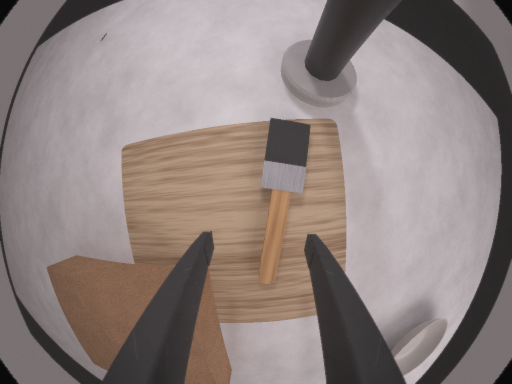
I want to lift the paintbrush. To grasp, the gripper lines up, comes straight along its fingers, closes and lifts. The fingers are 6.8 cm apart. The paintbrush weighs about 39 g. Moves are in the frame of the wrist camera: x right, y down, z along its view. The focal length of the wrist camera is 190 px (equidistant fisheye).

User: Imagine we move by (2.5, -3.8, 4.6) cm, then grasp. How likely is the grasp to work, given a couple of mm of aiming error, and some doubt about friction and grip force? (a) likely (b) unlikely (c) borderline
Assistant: c

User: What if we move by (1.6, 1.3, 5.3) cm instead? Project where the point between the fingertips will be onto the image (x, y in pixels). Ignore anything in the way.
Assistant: (274, 239)

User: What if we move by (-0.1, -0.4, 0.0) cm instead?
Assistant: (257, 236)

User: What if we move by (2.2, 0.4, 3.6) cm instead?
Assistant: (282, 236)

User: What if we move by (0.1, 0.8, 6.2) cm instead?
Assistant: (259, 233)

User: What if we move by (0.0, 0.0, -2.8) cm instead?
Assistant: (260, 253)

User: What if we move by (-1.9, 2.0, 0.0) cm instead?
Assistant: (233, 266)
